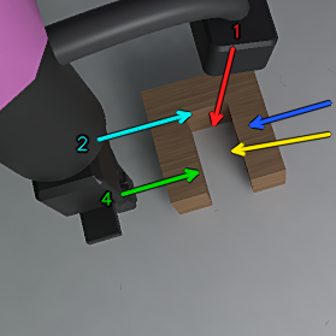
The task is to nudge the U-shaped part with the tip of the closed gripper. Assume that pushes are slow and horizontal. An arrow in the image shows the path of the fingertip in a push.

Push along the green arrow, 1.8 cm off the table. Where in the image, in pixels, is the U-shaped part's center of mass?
(213, 133)

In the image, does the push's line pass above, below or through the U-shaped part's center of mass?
Below it

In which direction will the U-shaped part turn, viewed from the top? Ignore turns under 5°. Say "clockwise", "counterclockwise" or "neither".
counterclockwise
